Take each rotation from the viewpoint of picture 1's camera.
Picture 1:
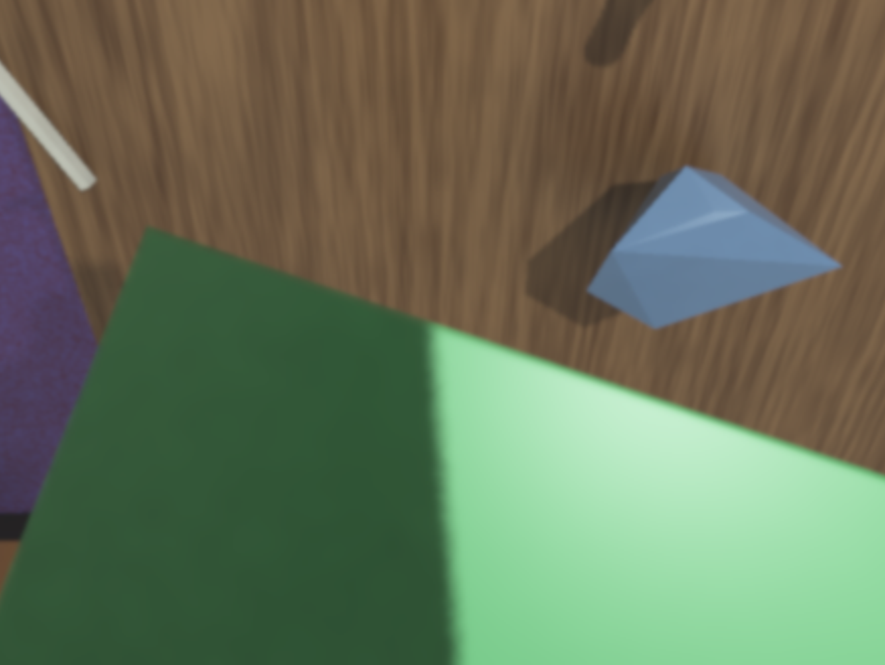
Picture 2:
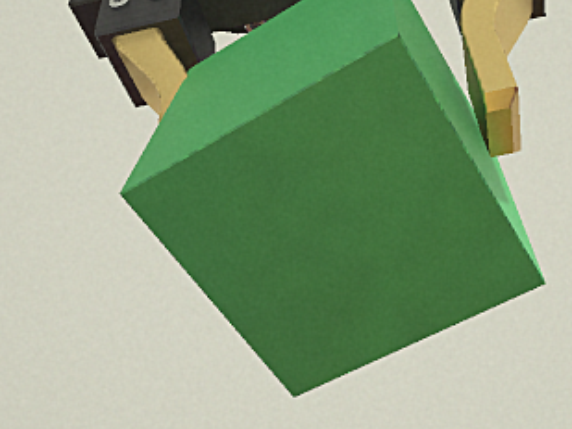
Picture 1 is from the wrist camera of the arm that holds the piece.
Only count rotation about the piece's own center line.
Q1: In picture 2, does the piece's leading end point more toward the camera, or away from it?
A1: toward
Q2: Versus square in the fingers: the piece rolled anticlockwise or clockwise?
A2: clockwise
